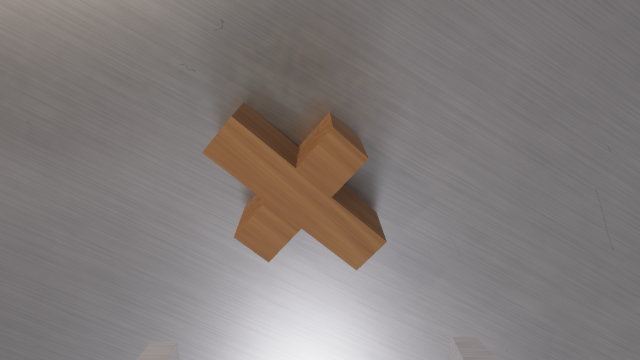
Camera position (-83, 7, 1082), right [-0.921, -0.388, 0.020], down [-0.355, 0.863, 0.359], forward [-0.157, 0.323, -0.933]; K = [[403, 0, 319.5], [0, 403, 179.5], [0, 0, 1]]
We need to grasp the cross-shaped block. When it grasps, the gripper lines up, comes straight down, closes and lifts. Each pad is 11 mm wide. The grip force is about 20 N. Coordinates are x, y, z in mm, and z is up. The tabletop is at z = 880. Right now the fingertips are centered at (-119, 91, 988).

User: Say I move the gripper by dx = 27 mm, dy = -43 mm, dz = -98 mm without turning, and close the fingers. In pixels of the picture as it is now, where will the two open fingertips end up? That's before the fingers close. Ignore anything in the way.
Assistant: (212, 117) and (380, 116)

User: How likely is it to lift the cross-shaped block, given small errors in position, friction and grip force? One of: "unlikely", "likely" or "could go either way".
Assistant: unlikely

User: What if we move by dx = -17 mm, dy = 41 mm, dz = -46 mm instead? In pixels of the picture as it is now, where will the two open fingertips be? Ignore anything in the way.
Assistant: (223, 350) and (404, 347)

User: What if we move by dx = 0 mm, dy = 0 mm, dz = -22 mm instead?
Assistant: (198, 305) and (429, 301)

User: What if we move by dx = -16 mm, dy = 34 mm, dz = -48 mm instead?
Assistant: (225, 337) and (407, 334)

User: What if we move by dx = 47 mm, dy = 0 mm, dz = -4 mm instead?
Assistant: (26, 295) and (305, 290)

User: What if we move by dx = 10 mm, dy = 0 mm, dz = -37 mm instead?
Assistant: (183, 272) and (396, 268)
